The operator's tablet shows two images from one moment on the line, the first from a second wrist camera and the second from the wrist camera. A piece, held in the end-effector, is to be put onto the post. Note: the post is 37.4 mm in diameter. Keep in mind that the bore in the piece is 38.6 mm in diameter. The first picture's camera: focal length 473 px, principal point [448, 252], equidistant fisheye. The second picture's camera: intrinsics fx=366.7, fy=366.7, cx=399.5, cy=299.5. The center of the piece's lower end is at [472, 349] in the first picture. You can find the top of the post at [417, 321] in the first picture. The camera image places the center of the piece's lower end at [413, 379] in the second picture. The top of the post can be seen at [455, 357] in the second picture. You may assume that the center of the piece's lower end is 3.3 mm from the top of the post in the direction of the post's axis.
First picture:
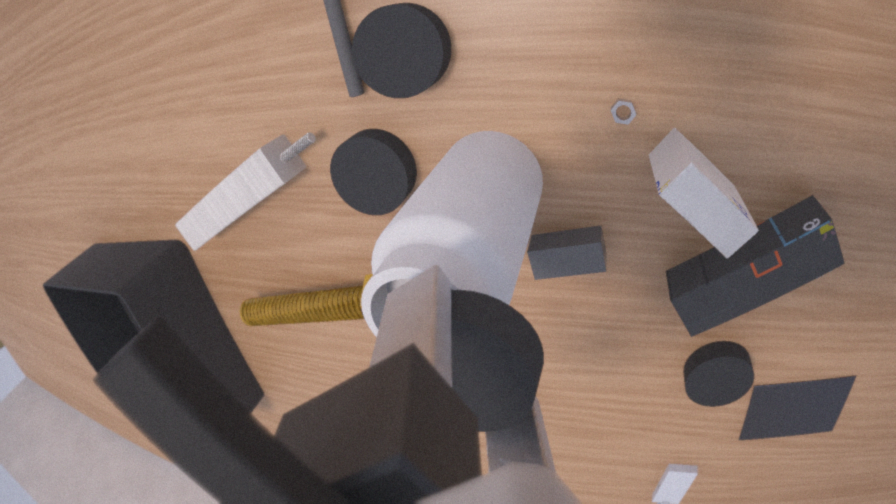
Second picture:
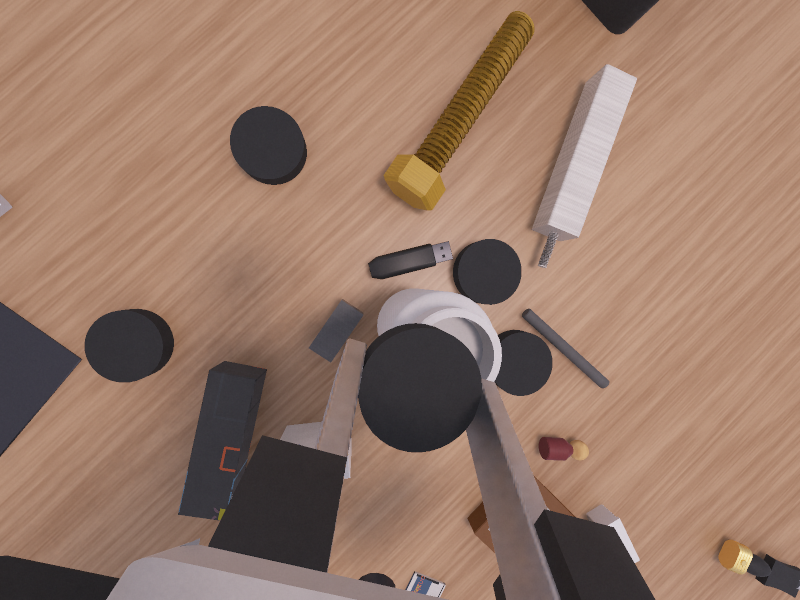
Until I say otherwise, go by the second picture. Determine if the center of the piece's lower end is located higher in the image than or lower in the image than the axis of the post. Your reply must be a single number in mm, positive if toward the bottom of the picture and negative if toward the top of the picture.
7

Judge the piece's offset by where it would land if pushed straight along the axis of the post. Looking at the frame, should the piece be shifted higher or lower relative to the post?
Higher

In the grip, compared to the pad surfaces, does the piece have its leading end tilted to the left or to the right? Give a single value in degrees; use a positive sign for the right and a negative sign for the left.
-3

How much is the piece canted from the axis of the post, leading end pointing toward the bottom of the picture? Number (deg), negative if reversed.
-1

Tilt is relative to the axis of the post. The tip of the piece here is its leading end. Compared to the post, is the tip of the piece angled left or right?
Left.

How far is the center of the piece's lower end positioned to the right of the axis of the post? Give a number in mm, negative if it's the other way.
-16
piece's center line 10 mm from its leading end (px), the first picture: [461, 373]
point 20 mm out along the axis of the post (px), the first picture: [393, 368]
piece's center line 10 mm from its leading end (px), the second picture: [419, 387]
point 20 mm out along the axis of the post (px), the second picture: [471, 369]
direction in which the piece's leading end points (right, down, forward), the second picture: [-0.16, -0.06, 0.98]
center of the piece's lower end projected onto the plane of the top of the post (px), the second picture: [412, 377]
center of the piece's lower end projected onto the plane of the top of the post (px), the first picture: [475, 342]

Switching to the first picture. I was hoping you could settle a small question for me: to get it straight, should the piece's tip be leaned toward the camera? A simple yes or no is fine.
Yes

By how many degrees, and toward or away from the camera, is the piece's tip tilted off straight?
2 degrees, away from the camera.
